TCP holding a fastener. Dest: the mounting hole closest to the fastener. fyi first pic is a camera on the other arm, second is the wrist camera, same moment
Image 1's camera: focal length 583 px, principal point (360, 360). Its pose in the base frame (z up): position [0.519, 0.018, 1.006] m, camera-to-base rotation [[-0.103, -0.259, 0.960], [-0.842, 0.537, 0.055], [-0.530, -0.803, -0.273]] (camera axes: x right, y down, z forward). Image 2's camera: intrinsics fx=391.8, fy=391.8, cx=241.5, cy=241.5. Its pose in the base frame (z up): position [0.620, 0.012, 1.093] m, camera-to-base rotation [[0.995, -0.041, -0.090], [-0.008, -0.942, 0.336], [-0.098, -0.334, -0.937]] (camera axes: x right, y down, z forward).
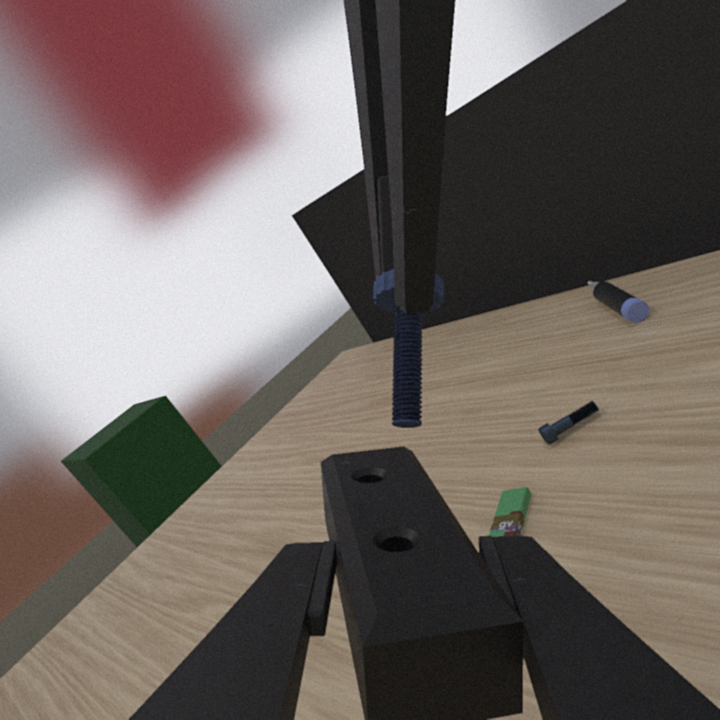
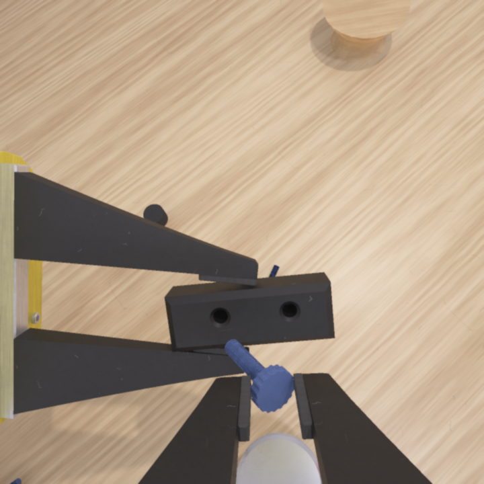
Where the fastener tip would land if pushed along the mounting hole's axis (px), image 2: (234, 325)
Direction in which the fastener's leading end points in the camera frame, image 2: [-0.49, -0.25, 0.84]
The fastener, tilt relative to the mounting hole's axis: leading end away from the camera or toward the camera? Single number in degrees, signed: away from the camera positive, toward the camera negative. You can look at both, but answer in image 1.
-32
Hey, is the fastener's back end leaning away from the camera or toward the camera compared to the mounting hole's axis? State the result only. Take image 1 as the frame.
Away
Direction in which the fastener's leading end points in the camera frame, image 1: [-0.04, 0.95, -0.32]
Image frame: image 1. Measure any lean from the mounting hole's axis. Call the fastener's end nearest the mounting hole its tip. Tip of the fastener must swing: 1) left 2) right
2
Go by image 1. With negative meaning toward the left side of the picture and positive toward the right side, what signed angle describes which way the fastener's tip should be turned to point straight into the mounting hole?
+4°
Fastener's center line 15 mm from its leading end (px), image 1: (407, 337)
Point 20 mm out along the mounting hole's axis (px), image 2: (213, 341)
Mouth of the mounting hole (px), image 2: (220, 317)
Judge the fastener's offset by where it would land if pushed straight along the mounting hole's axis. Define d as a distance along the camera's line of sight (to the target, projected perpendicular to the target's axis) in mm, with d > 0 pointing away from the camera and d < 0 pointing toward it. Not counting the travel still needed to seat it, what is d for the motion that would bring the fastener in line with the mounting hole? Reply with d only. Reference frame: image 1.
-5.4
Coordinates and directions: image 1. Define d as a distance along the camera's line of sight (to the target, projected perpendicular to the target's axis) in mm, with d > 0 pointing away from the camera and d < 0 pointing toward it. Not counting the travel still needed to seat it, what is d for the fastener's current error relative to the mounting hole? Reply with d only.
5.4
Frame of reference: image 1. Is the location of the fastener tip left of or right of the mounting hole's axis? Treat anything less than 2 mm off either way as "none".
Right
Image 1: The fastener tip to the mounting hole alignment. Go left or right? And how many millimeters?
Left, 2.5 mm
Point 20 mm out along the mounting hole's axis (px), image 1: (390, 418)
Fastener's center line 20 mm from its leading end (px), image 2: (266, 381)
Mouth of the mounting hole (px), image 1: (396, 539)
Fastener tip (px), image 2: (231, 346)
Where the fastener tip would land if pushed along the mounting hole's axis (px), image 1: (410, 521)
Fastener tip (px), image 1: (406, 425)
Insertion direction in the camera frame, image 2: [0.04, -0.16, 0.99]
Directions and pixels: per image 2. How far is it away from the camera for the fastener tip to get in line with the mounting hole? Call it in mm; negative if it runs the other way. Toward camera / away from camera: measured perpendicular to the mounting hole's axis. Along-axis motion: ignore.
-1.8
